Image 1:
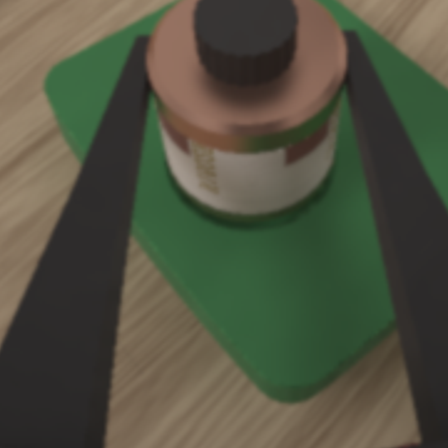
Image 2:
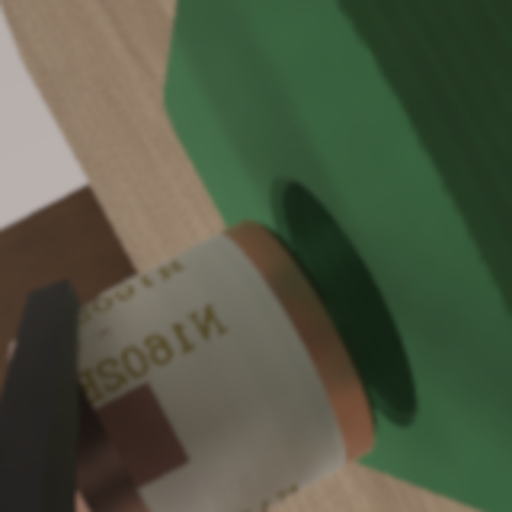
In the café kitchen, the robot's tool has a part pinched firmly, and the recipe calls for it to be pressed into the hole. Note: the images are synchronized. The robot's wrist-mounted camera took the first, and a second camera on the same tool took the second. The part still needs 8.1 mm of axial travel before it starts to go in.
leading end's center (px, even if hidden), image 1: [250, 151]
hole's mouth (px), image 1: [250, 154]
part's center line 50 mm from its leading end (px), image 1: [246, 53]
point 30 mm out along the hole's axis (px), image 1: [248, 102]
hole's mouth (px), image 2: [339, 303]
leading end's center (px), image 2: [313, 332]
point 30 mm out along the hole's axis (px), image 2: [205, 375]
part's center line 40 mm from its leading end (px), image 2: [127, 432]
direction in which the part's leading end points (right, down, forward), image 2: [0.88, -0.47, 0.02]
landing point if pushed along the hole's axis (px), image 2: [349, 312]
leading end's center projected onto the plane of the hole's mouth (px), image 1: [251, 164]
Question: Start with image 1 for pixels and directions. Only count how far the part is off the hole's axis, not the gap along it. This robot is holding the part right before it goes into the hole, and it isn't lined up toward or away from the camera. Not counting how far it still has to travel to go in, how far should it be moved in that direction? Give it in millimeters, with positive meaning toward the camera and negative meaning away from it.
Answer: -3.8 mm
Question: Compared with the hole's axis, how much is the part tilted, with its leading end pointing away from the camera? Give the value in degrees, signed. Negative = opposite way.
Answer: 0
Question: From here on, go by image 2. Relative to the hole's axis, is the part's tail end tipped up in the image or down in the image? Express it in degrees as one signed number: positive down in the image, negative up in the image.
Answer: 0
